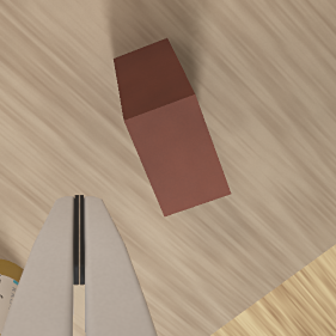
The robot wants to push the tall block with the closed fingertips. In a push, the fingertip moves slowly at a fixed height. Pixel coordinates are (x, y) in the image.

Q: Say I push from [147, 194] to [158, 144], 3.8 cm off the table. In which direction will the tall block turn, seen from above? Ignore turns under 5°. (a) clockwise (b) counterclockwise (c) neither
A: c
